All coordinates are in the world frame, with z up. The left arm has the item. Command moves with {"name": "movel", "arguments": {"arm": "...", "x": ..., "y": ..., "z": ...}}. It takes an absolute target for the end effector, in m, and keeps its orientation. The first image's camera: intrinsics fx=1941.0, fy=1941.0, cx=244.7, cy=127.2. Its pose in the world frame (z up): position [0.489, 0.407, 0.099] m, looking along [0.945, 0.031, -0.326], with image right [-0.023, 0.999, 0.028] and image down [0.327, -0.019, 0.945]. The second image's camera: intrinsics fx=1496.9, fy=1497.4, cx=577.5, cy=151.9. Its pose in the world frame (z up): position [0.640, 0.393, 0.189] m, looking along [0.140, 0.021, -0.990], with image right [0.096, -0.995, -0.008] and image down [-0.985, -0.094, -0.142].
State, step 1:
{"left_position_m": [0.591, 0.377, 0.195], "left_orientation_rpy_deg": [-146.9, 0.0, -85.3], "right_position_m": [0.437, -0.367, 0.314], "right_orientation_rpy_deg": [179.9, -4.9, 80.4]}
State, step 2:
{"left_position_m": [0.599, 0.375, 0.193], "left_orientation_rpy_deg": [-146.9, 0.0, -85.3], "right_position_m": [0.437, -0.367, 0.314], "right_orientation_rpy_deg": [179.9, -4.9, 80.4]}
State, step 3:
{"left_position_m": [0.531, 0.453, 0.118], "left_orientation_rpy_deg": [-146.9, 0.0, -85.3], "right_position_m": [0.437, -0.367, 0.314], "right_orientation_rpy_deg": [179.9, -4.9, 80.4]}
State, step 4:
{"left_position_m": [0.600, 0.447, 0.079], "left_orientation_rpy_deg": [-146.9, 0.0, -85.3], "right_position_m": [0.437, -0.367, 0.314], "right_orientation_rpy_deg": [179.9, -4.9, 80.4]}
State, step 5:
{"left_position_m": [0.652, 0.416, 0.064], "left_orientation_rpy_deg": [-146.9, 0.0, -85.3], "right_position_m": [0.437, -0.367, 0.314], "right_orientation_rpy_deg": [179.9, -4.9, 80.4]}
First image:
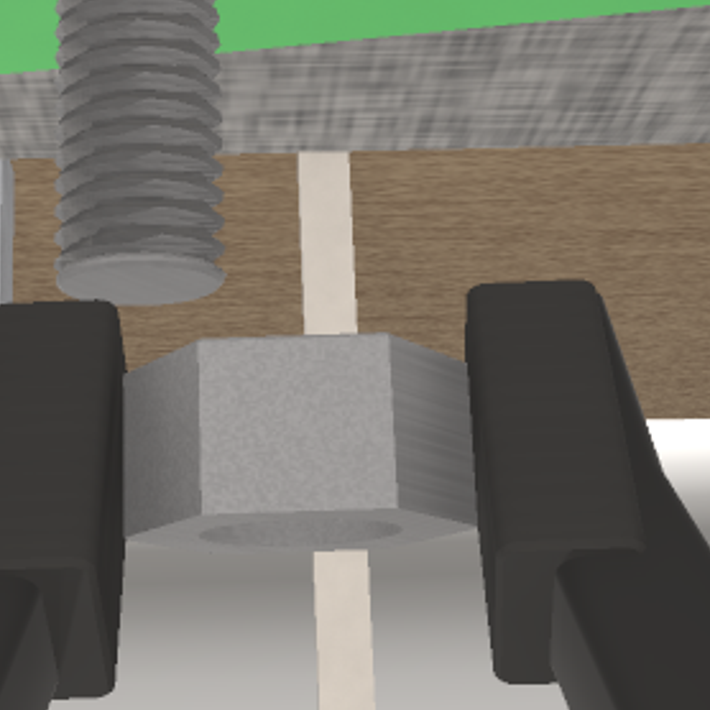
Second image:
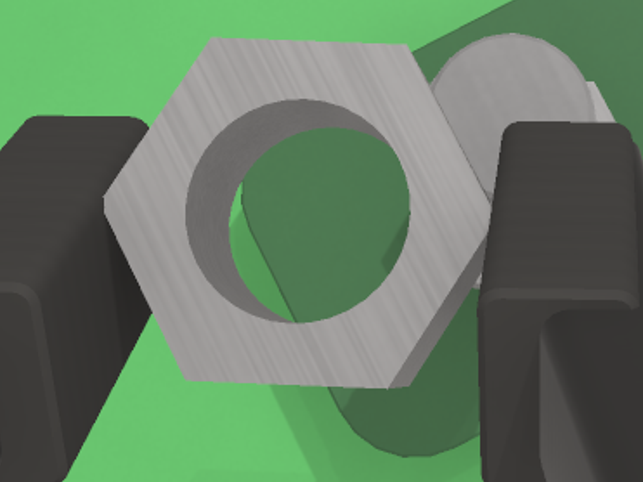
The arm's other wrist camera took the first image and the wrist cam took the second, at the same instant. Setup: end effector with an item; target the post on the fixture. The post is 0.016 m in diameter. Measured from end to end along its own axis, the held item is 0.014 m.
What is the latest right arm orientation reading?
[179.9, -4.9, 80.4]
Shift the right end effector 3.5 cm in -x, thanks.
{"name": "movel", "arguments": {"arm": "right", "x": 0.402, "y": -0.367, "z": 0.314}}
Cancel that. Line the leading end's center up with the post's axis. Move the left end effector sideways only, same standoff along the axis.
{"name": "movel", "arguments": {"arm": "left", "x": 0.665, "y": 0.403, "z": 0.064}}
